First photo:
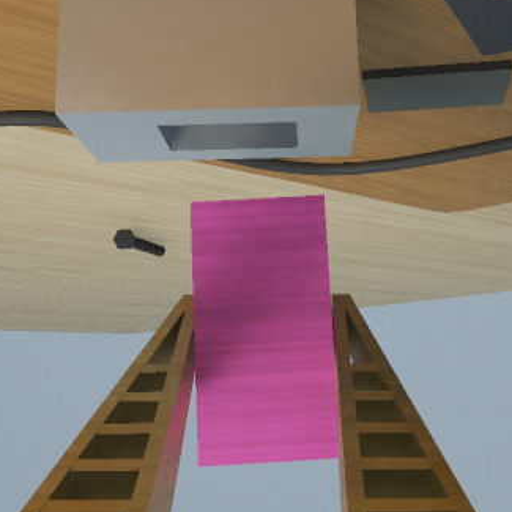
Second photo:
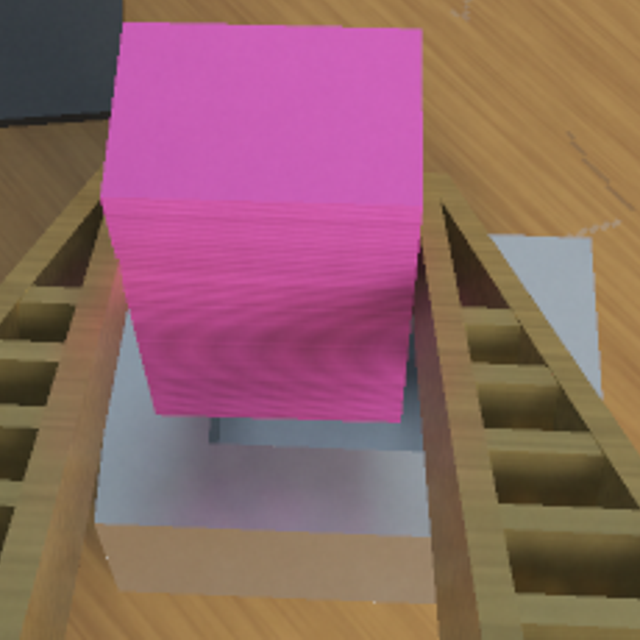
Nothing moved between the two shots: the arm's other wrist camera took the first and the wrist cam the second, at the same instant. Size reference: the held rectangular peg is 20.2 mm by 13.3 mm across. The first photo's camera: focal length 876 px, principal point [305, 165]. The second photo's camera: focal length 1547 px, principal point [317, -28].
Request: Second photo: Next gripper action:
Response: Shift the held rectangular peg 5 mm to the right and 2 mm away from the viewer. Then slide it straight in.
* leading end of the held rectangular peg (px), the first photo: [259, 205]
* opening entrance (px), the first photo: [230, 137]
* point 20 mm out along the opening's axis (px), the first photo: [231, 257]
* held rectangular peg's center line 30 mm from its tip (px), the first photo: [268, 401]
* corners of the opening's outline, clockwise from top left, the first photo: [156, 125], [296, 121], [297, 147], [170, 150]
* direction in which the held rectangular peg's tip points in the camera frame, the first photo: [-0.06, -0.98, 0.21]
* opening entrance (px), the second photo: [332, 367]
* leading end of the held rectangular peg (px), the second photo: [281, 342]
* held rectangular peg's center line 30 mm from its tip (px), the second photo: [270, 170]
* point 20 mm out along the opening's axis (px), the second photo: [339, 281]
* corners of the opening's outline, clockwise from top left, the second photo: [219, 286], [449, 295], [452, 453], [208, 443]
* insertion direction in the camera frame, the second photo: [-0.02, 0.56, 0.83]
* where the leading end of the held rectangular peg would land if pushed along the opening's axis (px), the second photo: [281, 390]
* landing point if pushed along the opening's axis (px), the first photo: [258, 132]
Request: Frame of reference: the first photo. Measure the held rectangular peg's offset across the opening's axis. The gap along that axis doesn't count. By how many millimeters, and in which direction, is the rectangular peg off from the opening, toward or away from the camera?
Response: 3 mm toward the camera
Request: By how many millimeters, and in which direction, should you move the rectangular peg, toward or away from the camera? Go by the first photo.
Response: 3 mm away from the camera
